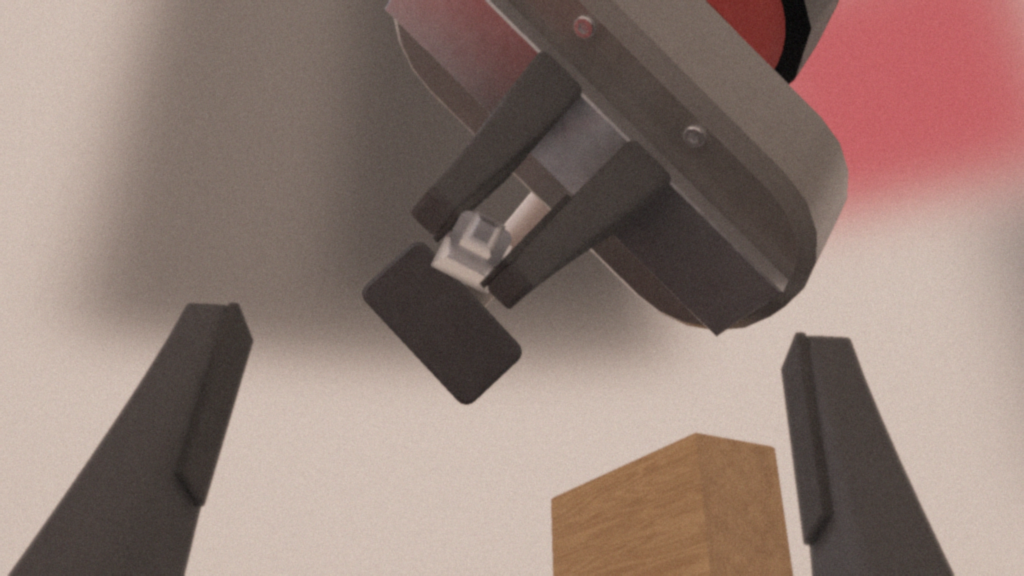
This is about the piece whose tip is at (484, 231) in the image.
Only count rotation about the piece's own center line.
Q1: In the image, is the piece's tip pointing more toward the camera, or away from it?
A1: toward
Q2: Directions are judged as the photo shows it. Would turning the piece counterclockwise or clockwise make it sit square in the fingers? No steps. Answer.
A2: clockwise
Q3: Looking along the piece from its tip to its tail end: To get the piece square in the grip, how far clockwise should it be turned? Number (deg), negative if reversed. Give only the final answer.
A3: 17
